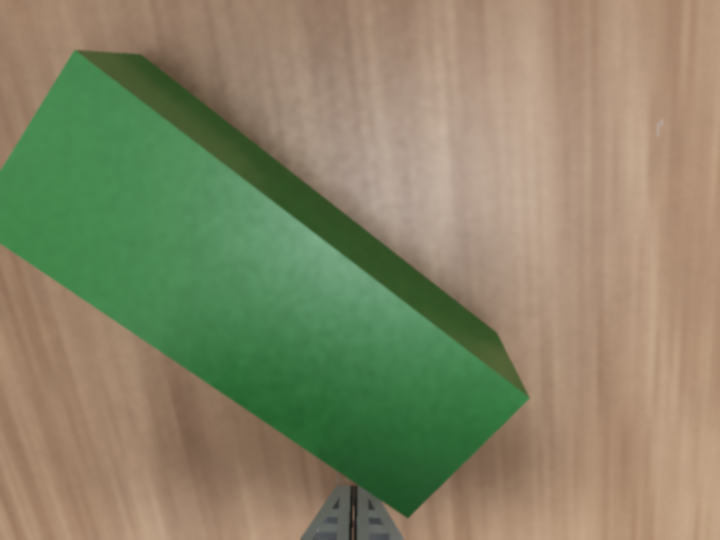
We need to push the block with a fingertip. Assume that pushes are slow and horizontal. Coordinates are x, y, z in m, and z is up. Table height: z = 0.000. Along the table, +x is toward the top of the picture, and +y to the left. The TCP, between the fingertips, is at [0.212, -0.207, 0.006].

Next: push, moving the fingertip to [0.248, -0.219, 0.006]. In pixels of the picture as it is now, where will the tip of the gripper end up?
[404, 372]

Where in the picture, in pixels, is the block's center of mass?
[274, 286]

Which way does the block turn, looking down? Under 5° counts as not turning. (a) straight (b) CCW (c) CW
b
